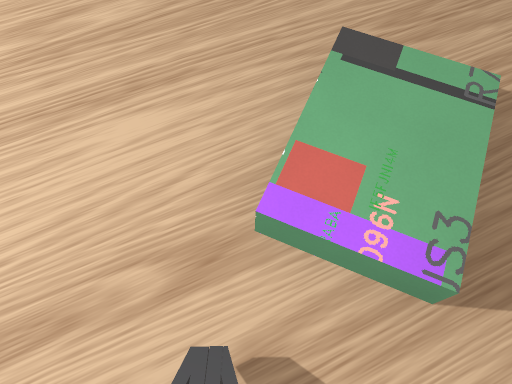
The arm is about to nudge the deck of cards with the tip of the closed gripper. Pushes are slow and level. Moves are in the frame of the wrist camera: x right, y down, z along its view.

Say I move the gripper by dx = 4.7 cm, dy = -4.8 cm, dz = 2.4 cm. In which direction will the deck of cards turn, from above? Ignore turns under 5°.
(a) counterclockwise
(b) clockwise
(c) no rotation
c

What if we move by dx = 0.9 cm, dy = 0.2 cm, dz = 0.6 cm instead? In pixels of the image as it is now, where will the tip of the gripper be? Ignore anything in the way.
(245, 351)

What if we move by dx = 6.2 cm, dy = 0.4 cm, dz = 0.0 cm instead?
(443, 368)

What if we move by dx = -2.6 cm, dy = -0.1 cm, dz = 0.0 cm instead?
(109, 348)
